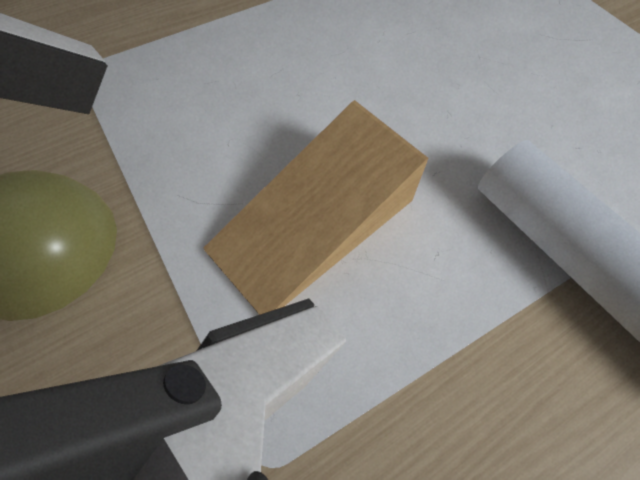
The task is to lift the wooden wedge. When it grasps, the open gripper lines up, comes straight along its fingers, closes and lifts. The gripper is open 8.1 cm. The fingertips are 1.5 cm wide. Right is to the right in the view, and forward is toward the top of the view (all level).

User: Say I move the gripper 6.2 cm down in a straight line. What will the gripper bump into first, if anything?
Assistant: Nothing
